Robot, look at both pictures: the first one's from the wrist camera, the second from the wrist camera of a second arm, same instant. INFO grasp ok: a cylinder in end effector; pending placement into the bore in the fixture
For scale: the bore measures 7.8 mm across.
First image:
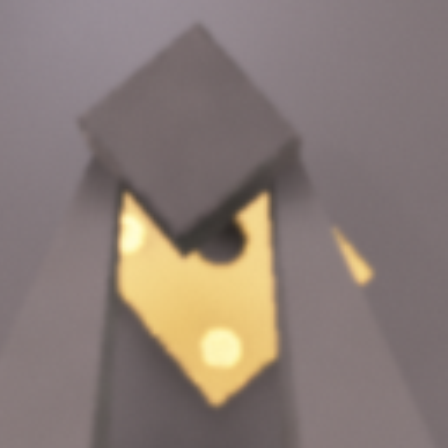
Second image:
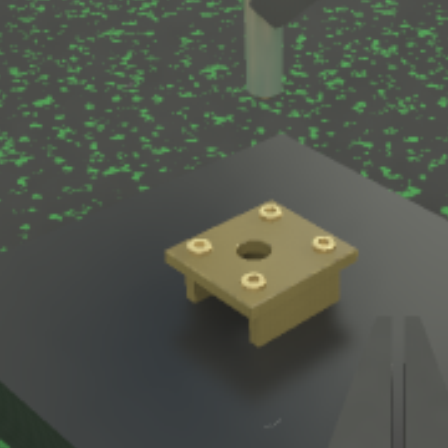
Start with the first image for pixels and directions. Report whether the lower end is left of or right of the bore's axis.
Left

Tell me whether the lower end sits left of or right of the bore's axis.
Left

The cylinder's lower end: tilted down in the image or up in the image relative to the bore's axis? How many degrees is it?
0 deg

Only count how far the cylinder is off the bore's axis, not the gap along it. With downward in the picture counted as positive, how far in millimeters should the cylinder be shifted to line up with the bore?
-3.1 mm

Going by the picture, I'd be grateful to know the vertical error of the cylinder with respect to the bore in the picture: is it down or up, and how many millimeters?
Down, 3.1 mm
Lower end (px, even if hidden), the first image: (202, 206)
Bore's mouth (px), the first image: (220, 238)
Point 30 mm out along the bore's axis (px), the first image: (224, 196)
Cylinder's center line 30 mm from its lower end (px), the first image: (191, 146)
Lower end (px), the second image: (265, 93)
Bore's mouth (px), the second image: (253, 249)
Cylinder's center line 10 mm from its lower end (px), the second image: (264, 46)
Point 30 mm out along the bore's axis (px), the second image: (250, 128)
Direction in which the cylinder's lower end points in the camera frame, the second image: [-0.07, 0.76, 0.65]
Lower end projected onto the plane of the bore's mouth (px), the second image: (268, 256)
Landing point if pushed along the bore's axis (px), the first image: (201, 260)
